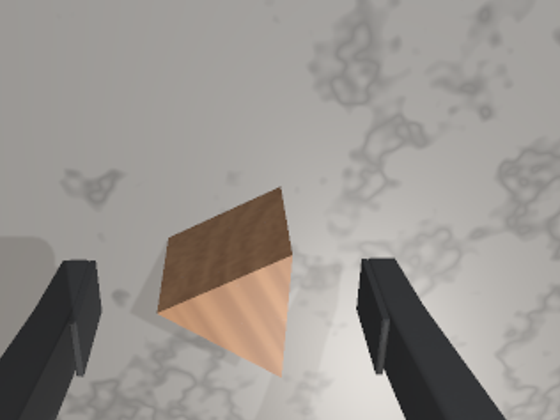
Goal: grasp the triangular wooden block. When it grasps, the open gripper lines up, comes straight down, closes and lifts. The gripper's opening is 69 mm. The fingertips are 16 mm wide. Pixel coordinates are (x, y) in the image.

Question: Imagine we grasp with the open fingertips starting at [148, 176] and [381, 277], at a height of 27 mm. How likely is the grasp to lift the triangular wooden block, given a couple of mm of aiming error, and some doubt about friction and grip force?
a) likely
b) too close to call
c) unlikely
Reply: b
